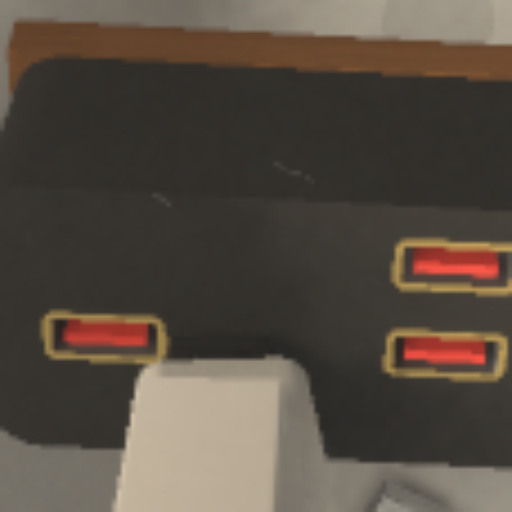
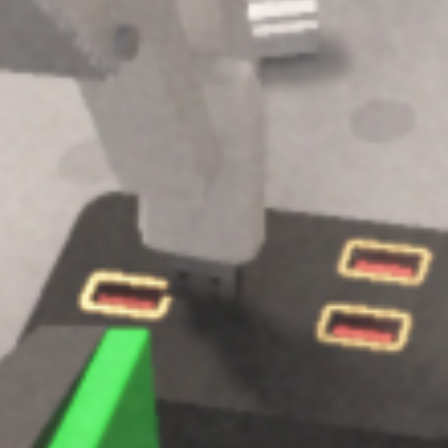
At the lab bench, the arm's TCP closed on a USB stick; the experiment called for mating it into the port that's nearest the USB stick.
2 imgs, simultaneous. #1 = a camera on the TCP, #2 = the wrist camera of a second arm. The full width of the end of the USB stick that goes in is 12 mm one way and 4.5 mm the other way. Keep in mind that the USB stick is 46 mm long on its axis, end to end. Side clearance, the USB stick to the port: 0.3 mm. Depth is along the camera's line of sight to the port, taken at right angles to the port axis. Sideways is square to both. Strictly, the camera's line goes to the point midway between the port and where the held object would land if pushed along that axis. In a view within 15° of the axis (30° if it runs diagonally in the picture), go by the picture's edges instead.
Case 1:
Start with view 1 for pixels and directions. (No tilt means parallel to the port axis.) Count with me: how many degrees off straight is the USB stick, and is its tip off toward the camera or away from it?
15 degrees, away from the camera.

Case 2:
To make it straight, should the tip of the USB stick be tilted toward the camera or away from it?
The tip should be tilted 15° toward the camera.

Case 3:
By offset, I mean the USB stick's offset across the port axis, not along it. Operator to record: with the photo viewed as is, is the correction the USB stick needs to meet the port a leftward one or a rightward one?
Leftward

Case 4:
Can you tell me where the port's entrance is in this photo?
(104, 338)

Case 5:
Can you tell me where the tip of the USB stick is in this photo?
(217, 351)

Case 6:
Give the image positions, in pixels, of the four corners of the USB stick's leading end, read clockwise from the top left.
(165, 335), (267, 332), (267, 367), (166, 370)

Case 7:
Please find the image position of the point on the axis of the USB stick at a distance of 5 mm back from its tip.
(219, 369)

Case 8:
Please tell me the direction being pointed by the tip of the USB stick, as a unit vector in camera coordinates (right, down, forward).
[-0.10, -0.42, 0.90]

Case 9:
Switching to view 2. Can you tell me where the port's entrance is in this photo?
(127, 295)

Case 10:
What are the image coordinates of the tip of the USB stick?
(203, 294)

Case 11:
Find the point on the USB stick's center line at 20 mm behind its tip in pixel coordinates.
(203, 200)

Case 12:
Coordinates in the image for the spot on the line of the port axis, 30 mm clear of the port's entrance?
(84, 182)

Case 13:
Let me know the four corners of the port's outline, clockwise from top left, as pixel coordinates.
(97, 277), (168, 287), (157, 313), (85, 303)

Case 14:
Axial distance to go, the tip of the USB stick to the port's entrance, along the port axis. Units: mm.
2 mm

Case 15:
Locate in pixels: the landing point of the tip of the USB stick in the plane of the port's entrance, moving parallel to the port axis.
(206, 302)

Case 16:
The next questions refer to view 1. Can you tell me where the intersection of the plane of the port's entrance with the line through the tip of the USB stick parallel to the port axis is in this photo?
(218, 339)

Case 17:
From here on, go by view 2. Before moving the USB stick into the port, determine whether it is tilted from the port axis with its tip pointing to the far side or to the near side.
Near side

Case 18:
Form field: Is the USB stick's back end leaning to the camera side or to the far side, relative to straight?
The back end leans 8° to the far side.

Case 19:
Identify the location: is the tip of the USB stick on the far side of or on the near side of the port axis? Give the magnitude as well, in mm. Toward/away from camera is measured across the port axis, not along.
Near side, 7 mm

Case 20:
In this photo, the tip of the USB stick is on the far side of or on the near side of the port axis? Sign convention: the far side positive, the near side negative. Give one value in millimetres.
-7
